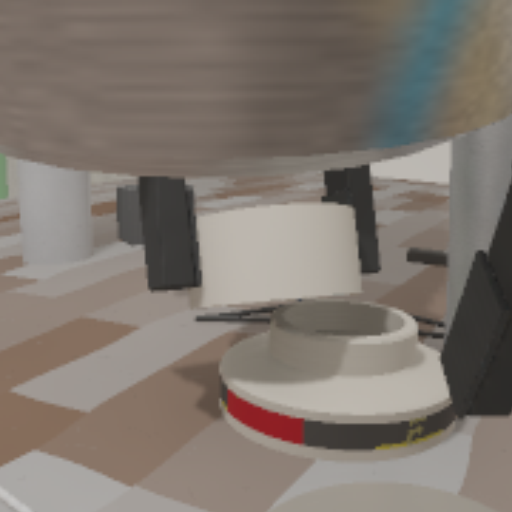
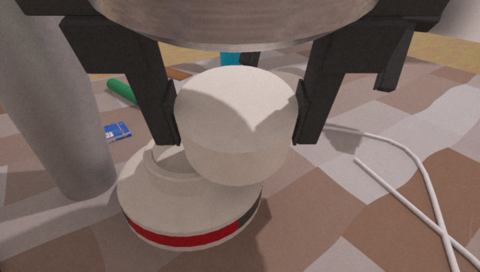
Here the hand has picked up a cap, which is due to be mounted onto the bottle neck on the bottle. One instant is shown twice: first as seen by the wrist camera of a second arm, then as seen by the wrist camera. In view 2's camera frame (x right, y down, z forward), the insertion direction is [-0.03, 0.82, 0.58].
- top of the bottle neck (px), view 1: (344, 317)
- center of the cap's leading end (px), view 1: (276, 300)
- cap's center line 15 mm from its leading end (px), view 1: (271, 254)
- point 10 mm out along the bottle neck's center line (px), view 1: (346, 288)
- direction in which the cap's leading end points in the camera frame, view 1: [0.10, 0.98, 0.14]
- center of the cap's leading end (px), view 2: (236, 139)
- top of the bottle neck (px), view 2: (190, 147)
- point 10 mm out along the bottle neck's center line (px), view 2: (188, 132)
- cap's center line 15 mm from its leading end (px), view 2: (236, 120)
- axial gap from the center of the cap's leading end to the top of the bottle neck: 7.8 mm
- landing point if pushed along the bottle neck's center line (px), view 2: (236, 150)
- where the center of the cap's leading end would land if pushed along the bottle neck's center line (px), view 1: (275, 324)

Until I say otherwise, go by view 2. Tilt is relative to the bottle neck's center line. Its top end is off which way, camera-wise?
Toward the camera.

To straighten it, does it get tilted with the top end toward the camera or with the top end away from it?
Top away

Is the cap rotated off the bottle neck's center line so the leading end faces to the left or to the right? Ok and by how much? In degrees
3° right

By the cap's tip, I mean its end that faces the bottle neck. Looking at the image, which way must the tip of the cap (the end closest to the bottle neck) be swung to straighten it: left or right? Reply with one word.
left

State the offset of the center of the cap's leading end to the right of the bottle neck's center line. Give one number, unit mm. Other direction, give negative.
25.2

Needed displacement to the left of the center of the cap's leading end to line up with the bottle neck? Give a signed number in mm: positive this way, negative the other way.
25.2

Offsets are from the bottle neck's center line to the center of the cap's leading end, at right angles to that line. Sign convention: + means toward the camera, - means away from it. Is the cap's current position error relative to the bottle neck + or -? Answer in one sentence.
The error is +.

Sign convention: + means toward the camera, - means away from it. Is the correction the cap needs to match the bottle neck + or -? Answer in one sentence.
The correction is -.
